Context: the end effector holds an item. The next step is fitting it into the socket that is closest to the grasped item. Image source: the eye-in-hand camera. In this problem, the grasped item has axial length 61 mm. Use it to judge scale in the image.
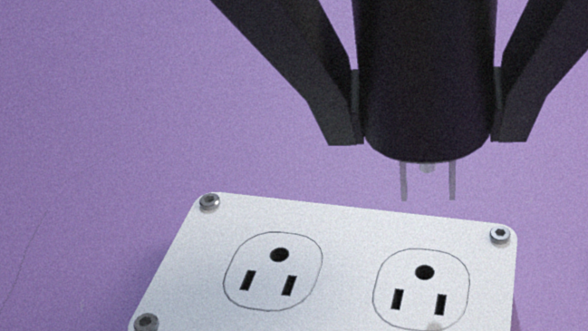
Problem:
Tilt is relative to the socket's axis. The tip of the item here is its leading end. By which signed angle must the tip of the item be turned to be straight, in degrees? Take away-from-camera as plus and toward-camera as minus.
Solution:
+6°
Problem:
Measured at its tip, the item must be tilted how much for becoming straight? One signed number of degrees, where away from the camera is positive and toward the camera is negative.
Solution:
+6°
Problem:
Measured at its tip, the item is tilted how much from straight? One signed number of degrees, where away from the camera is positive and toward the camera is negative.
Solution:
-6°
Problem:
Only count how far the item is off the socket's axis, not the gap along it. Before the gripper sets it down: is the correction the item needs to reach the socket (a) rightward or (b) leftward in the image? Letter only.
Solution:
b
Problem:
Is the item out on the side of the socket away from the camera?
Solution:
Yes
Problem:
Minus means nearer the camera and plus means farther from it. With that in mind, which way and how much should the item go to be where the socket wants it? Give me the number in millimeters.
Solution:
-12 mm
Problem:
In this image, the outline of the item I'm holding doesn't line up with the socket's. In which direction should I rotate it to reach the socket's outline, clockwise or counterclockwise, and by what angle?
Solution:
Clockwise, 9°.
